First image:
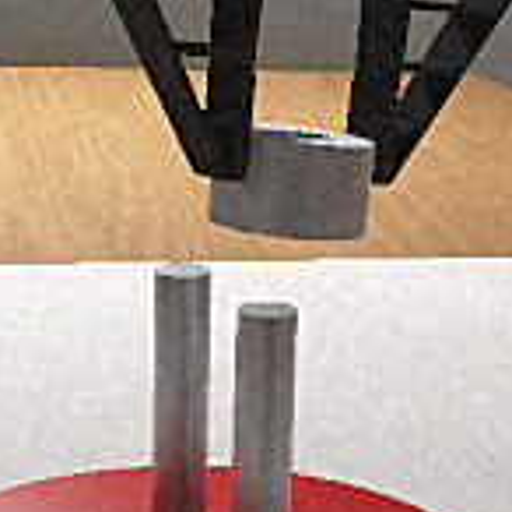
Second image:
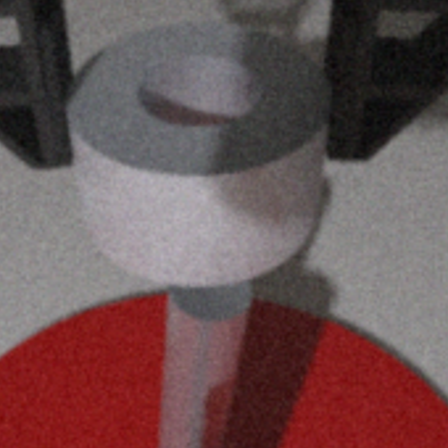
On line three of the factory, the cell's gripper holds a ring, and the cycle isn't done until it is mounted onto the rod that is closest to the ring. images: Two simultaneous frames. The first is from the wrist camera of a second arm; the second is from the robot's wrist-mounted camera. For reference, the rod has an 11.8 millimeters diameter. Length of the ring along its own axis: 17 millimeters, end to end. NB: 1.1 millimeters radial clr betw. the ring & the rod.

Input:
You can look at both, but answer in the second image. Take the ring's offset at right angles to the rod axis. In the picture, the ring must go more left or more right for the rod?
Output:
More right

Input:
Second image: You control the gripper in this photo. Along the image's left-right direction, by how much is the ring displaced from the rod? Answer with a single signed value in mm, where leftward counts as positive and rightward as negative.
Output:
+2.8 mm

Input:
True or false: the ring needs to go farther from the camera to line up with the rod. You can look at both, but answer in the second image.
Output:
False

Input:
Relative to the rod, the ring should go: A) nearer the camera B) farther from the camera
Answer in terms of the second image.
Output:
A

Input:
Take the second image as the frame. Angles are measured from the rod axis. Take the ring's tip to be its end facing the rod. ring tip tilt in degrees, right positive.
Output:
5

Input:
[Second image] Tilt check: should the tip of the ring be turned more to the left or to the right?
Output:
left
